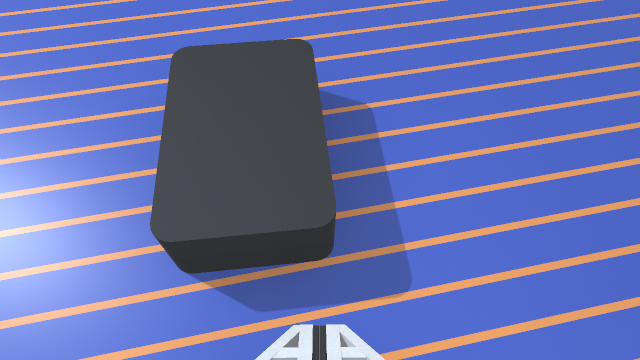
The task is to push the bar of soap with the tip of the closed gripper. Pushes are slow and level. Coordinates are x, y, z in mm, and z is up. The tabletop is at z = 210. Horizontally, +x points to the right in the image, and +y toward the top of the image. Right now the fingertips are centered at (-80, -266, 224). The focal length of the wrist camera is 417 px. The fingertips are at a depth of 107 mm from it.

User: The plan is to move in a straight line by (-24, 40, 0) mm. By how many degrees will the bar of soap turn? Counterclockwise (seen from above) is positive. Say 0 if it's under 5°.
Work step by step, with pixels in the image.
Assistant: The push goes from (319, 349) to (240, 213).
In the image, it goes mostly up.
The center of mass is at (248, 145).
The push's line passes left of the center of mass.
Pushing up, left of the center of mass, turns it clockwise.
Answer: -8

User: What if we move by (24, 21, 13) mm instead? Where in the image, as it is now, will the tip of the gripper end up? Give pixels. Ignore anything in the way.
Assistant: (412, 252)

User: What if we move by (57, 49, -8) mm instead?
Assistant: (489, 200)

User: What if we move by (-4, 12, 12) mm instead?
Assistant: (301, 289)

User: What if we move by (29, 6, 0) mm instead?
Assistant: (428, 324)
